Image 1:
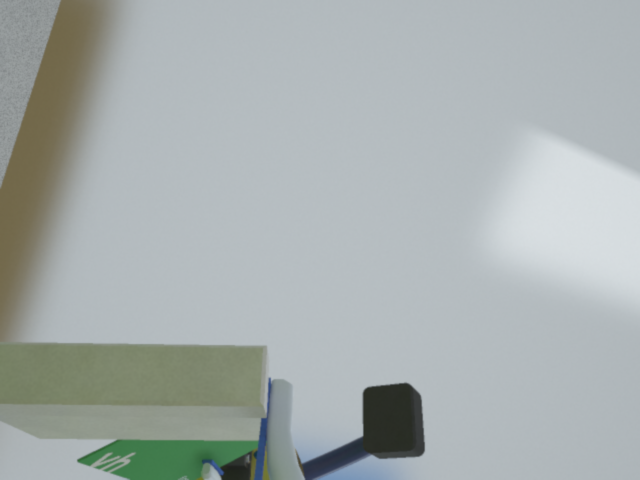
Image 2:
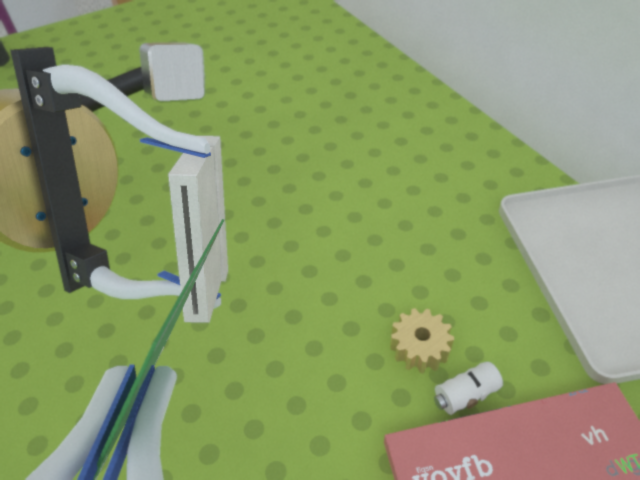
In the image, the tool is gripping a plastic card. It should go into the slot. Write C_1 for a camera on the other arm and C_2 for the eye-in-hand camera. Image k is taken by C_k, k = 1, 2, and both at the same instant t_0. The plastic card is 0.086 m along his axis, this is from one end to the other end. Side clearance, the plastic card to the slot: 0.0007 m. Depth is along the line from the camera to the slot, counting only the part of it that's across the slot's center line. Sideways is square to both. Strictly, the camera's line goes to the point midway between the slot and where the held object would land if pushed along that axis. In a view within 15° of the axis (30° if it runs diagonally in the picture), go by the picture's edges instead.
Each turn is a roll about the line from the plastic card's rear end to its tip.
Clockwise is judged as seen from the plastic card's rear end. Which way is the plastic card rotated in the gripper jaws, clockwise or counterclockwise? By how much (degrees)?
clockwise, 26°
